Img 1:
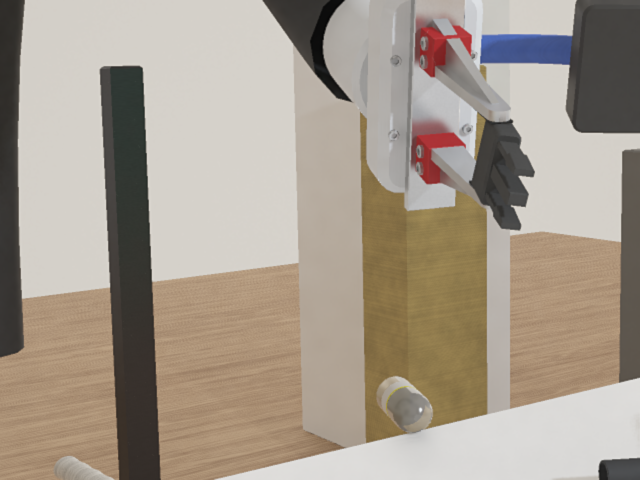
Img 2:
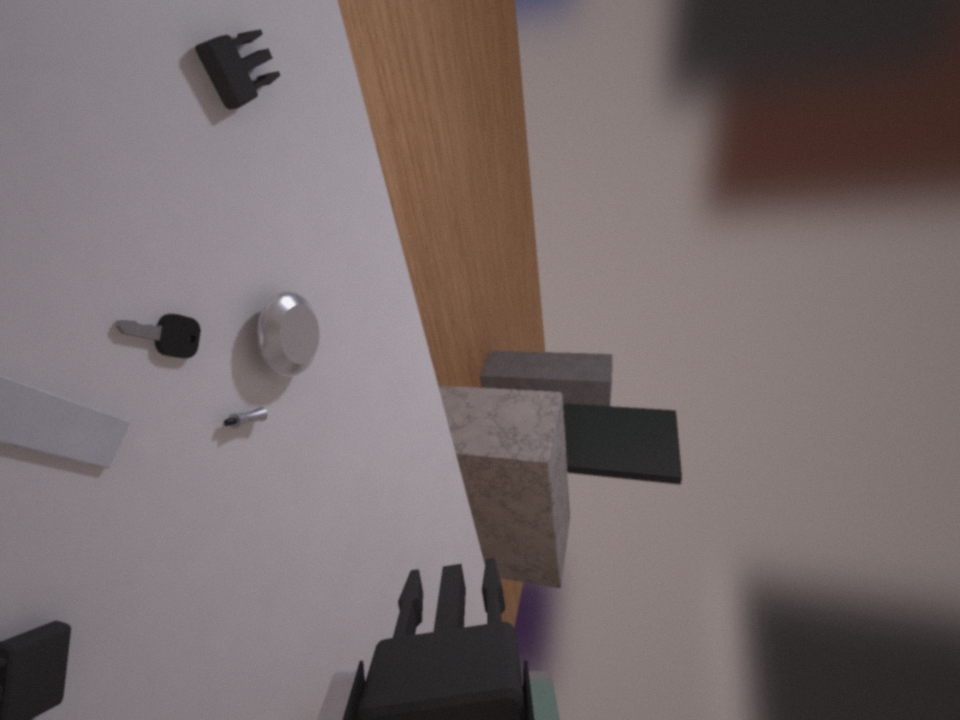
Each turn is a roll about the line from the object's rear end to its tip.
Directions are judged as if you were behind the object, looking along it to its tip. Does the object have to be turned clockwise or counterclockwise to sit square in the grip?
clockwise
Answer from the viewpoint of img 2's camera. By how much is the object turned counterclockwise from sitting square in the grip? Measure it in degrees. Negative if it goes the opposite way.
9
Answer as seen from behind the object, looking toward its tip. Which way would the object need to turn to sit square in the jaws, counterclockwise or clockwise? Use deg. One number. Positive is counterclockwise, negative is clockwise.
-9
